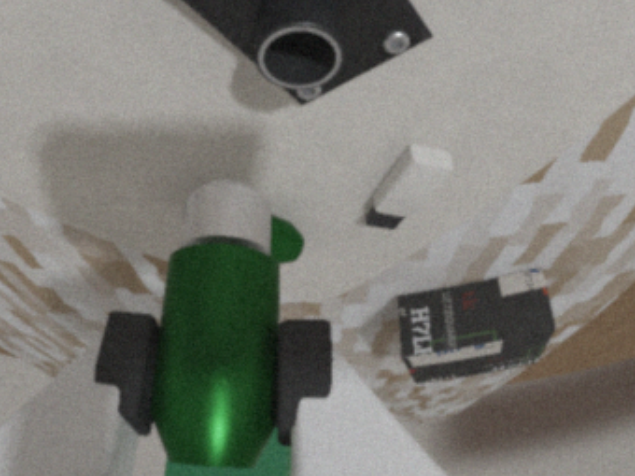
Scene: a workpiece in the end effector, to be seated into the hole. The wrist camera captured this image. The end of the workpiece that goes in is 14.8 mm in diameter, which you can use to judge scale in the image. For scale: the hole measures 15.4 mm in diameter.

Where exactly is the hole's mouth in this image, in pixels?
(299, 59)
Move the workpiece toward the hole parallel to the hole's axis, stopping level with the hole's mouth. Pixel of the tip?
(240, 79)
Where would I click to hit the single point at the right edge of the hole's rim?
(336, 60)
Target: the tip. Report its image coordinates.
(229, 195)
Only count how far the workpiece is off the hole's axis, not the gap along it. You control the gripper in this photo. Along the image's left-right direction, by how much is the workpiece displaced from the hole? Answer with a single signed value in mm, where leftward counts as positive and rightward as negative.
+12.6 mm
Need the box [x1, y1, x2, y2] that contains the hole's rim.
[263, 30, 336, 85]
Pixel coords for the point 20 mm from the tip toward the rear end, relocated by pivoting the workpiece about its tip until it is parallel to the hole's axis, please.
(221, 301)
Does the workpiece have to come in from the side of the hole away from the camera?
Yes
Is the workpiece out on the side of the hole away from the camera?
Yes
